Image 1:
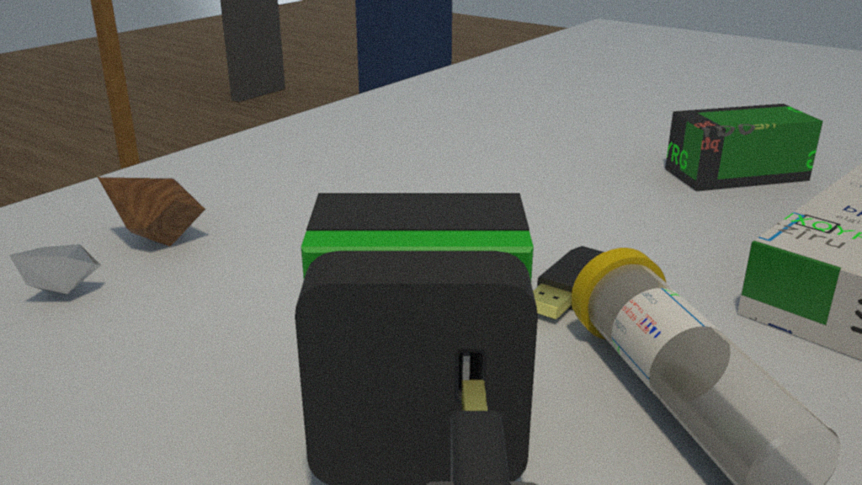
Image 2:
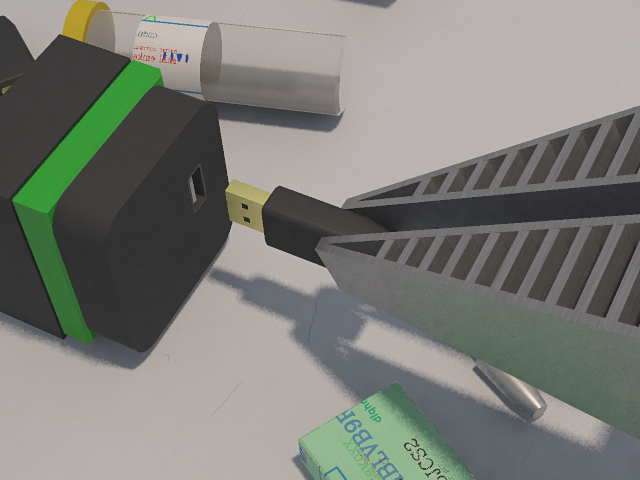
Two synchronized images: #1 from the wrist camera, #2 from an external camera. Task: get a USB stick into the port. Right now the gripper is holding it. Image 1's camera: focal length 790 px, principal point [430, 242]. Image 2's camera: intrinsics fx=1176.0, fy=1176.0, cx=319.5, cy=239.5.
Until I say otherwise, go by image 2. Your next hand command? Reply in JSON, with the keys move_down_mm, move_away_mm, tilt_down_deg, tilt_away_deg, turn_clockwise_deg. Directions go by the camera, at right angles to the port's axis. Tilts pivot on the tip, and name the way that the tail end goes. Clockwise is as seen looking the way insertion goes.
{"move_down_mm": 0.4, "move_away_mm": 0.6, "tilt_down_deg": 0, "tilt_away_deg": 0, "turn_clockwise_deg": 0}
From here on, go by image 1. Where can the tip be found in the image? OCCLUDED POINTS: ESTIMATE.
[472, 403]
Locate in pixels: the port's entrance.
[470, 376]
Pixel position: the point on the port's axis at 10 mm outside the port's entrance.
[472, 404]
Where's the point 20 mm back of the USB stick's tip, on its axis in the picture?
[477, 470]
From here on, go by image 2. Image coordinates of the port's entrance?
[197, 188]
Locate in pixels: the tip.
[231, 199]
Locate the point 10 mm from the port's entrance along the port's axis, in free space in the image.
[230, 201]
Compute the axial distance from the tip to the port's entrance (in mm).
10.4 mm
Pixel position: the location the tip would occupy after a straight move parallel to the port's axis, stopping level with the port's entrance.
[196, 186]
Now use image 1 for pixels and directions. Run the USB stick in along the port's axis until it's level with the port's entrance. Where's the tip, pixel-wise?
[470, 373]
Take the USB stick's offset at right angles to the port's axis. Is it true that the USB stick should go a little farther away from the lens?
Yes
